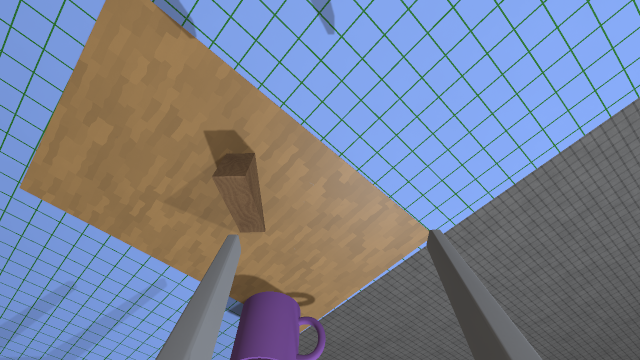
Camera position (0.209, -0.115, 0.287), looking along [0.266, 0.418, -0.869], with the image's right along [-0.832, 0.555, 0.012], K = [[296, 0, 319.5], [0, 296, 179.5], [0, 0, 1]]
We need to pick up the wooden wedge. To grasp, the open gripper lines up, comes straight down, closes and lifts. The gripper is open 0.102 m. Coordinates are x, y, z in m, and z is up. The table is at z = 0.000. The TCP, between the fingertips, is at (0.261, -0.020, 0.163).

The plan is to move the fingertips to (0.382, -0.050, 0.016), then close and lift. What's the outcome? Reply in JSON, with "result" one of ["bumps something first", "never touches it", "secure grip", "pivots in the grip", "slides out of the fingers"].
{"result": "secure grip"}
